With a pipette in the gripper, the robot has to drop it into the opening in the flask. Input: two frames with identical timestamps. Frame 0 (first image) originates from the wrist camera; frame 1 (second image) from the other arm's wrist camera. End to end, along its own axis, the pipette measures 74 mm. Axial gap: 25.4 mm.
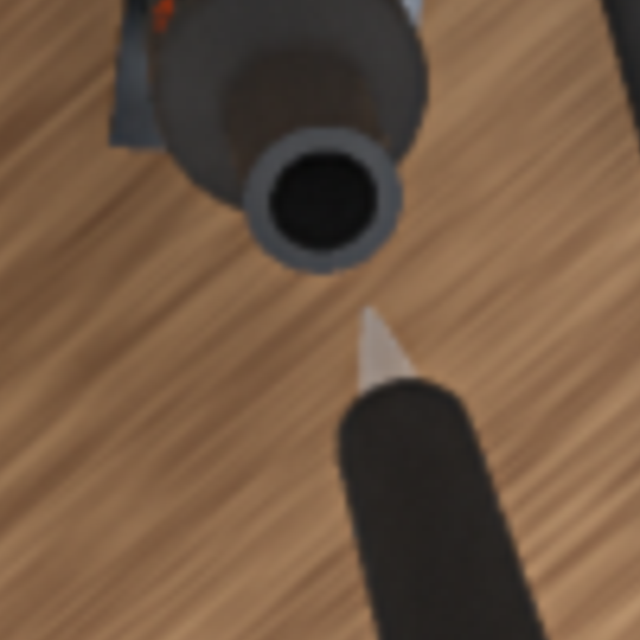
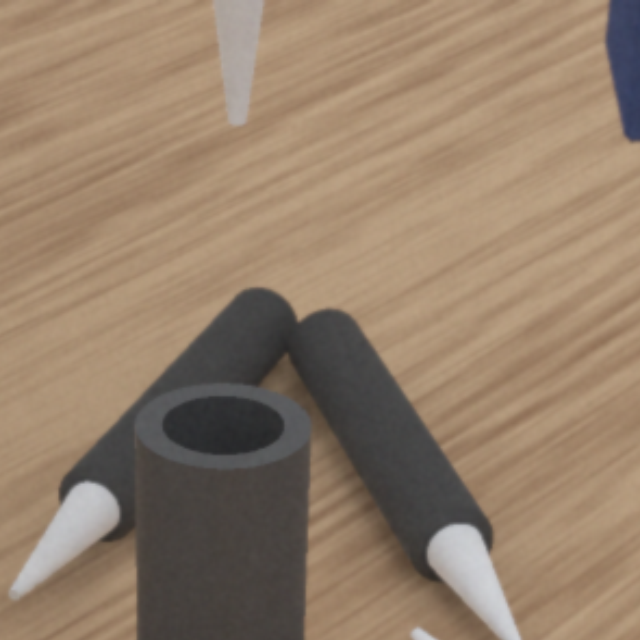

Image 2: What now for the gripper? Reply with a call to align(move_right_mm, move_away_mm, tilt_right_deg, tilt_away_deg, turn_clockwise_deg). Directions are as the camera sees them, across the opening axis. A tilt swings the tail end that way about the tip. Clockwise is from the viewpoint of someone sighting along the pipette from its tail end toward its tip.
align(-0.8, -0.5, 0, 0, 0)
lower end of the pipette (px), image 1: (368, 315)
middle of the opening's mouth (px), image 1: (324, 201)
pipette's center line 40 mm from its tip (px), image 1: (443, 575)
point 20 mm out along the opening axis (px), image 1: (350, 292)
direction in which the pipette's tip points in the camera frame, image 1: [-0.17, -0.37, 0.91]
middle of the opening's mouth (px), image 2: (223, 424)
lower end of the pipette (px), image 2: (237, 121)
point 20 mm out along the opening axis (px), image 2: (226, 192)
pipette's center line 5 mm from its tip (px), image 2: (238, 57)
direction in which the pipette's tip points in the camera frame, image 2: [-0.01, 0.83, 0.56]
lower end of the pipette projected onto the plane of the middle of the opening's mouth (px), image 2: (232, 422)
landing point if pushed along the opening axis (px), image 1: (333, 197)
